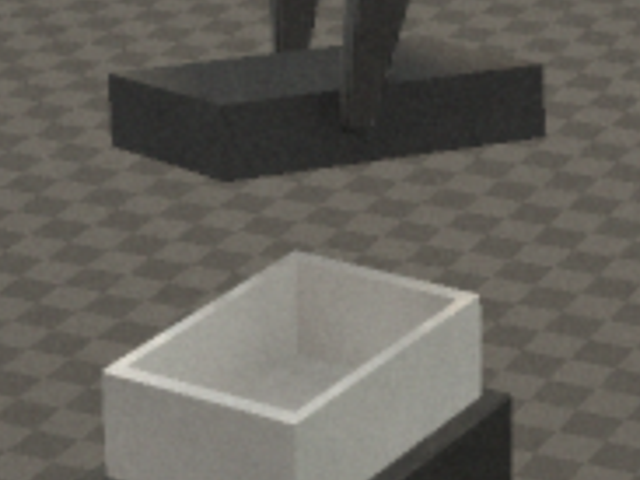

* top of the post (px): x=295, y=332
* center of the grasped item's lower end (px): x=327, y=142
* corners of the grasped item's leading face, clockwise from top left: x=111, y=146, x=418, y=105, x=545, y=137, x=223, y=183
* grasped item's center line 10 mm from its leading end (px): x=324, y=82
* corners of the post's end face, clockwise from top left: x=101, y=371, x=295, y=250, x=479, y=295, x=295, y=424
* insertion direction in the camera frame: [0.02, 0.94, 0.35]
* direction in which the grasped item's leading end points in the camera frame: [0.04, 0.99, 0.16]
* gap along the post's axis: 18.8 mm
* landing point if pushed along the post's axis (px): x=329, y=247
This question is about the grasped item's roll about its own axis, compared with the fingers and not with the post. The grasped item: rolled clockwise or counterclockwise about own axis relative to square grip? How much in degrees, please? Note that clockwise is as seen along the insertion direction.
counterclockwise, 15 deg
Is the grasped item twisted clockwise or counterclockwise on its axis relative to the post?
clockwise
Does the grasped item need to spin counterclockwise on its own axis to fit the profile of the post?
yes
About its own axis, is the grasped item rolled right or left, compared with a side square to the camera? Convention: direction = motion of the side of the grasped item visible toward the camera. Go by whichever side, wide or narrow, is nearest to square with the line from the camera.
right
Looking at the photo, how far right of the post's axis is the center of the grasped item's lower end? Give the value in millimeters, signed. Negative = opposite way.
5.8
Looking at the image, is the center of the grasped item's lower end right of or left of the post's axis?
right
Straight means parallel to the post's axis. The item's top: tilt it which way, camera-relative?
Toward the camera.
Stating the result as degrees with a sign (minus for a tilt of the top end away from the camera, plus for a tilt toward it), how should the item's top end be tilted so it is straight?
+11°
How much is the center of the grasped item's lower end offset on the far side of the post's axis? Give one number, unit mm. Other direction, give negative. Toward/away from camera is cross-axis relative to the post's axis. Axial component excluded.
33.2
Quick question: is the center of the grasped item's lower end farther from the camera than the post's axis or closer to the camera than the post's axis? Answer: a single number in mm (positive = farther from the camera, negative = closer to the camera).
33.2
